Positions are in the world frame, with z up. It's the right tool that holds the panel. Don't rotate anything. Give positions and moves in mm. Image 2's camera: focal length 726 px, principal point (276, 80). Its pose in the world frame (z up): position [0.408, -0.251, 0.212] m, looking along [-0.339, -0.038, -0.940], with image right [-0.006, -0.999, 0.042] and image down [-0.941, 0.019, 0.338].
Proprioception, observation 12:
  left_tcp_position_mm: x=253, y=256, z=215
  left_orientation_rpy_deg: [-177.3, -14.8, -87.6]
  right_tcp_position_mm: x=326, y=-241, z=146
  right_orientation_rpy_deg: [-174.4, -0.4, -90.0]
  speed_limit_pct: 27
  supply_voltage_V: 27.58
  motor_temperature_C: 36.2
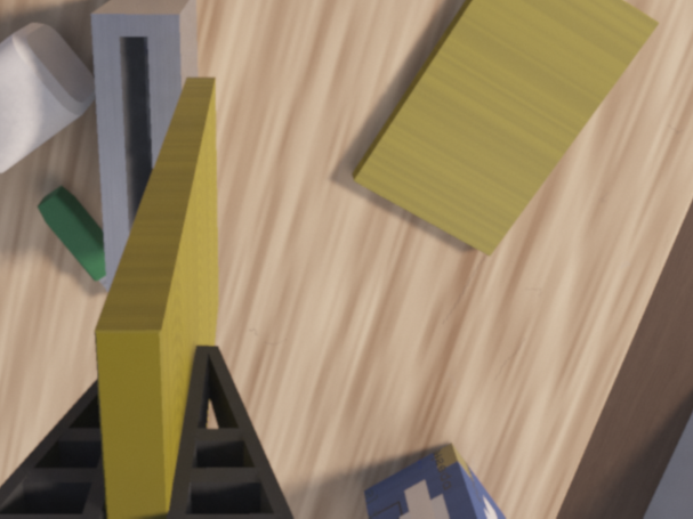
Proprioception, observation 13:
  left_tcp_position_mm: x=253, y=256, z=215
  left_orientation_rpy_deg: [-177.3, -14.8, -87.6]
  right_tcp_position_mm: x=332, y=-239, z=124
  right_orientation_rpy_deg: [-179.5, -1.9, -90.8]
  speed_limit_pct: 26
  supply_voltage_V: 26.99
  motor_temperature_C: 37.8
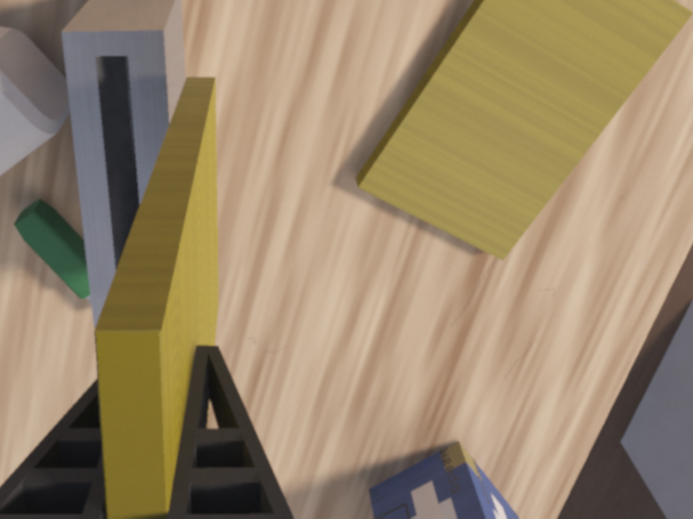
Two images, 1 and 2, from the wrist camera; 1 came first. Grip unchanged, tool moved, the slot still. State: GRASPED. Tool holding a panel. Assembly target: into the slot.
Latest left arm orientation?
[-177.3, -14.8, -87.6]
